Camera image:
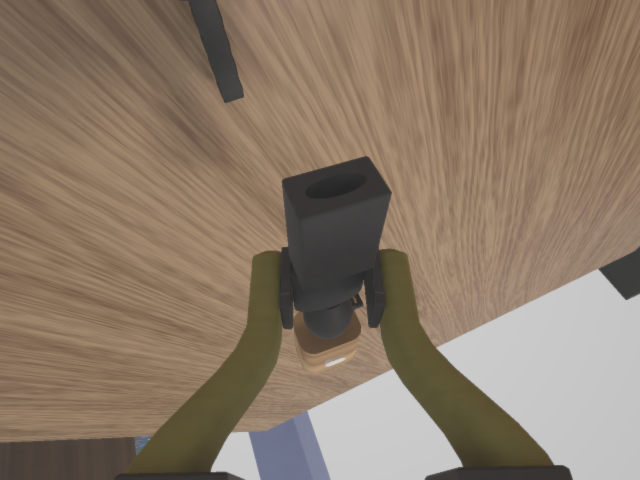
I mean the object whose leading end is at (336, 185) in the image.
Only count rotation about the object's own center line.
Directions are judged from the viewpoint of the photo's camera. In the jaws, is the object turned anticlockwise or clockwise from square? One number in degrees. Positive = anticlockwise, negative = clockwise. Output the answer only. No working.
+20

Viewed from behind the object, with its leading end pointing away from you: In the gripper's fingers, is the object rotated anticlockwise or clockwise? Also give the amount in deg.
clockwise, 20 degrees

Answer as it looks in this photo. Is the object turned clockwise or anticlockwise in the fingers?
anticlockwise

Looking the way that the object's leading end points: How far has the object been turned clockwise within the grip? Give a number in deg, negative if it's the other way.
+20
